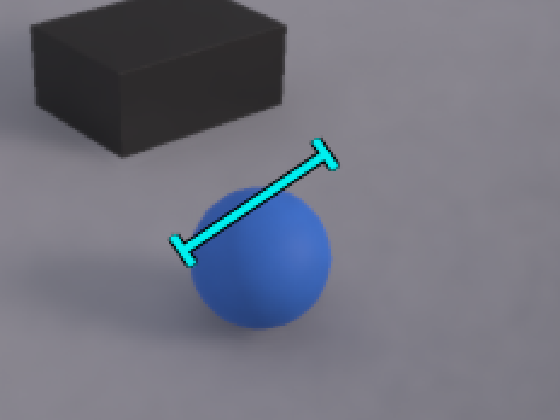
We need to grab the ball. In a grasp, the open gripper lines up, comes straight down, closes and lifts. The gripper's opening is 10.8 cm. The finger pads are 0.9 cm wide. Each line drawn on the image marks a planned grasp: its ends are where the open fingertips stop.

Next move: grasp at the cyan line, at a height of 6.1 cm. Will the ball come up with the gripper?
No
